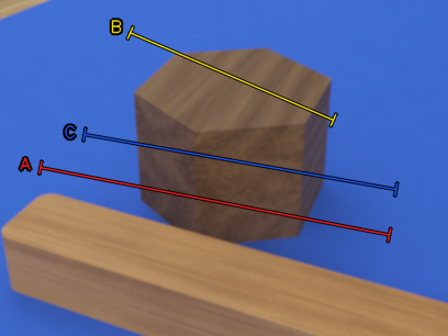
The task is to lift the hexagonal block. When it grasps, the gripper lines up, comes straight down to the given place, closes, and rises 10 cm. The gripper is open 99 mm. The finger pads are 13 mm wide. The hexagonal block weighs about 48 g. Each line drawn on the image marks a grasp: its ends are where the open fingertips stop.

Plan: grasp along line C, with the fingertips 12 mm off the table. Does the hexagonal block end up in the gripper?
Yes.
